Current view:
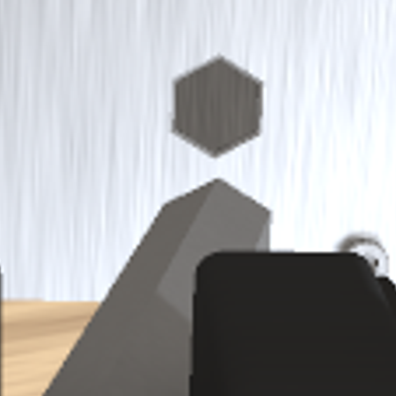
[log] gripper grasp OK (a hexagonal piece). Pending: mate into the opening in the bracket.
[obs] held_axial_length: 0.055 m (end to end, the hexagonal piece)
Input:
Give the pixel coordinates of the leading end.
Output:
(216, 237)
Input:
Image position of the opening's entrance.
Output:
(216, 107)
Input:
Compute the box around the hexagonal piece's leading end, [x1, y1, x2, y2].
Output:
[162, 180, 270, 293]
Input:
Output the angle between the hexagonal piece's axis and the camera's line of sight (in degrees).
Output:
17°
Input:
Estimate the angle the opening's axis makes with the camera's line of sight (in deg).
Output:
9°
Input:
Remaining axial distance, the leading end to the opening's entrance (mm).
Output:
Unclear when looking along the axis: roughly 59 to 80 mm. A look from the side would settle it.
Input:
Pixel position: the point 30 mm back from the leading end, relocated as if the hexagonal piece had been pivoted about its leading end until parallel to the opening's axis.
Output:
(256, 337)
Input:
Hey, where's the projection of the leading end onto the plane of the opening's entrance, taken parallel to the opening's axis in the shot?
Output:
(167, 116)
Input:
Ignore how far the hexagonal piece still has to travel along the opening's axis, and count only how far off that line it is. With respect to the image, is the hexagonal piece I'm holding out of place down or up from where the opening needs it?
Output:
down
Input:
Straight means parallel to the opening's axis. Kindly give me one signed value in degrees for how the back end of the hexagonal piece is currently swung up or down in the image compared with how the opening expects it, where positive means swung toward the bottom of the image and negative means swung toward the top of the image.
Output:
+4°
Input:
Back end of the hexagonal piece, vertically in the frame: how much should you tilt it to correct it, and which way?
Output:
4°, up
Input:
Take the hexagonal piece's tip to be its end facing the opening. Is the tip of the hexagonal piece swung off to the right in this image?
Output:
Yes.
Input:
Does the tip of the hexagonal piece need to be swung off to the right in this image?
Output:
No.
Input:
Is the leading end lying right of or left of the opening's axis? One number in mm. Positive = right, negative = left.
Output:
-5
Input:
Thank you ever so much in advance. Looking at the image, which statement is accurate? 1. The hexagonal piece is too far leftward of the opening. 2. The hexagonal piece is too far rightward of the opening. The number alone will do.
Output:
1
